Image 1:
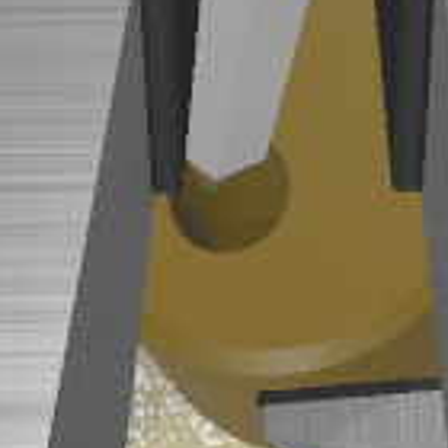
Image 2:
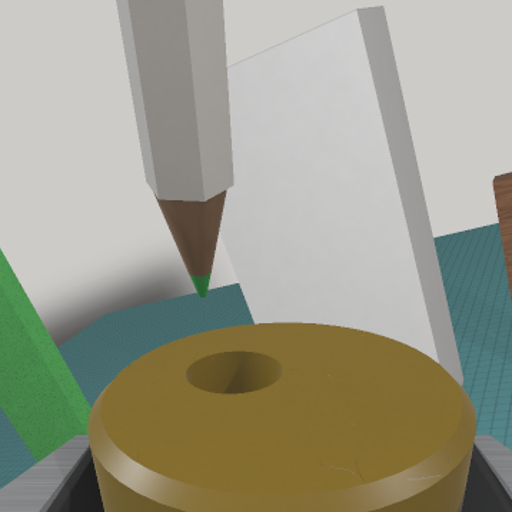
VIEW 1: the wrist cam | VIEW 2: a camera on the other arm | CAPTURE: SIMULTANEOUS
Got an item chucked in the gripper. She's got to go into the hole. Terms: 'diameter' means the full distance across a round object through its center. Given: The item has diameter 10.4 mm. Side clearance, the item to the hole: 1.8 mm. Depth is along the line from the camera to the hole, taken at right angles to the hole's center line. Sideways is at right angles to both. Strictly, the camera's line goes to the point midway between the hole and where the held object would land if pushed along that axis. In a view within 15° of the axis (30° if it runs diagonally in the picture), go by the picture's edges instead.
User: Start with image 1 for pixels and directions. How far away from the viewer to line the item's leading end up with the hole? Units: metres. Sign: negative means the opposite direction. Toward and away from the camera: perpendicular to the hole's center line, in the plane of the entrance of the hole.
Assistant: +0.0032

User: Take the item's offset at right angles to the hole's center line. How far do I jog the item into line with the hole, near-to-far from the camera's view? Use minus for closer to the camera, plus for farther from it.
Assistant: +3.2 mm

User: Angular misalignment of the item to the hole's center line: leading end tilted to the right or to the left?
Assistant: Left

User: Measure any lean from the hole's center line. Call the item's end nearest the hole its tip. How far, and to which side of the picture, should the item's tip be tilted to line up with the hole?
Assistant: 13° to the right

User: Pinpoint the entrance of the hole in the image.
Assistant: (228, 189)

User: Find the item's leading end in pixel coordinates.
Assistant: (210, 185)

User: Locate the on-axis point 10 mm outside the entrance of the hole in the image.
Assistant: (213, 156)

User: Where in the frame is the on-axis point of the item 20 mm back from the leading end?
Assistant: (226, 106)

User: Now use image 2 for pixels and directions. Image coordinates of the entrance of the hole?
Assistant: (234, 371)

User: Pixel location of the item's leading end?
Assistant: (202, 295)

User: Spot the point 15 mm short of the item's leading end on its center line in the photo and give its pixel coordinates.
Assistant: (190, 184)

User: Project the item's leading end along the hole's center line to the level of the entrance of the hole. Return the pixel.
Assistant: (209, 371)

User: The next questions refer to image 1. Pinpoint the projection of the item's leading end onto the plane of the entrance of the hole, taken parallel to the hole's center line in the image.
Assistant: (227, 221)
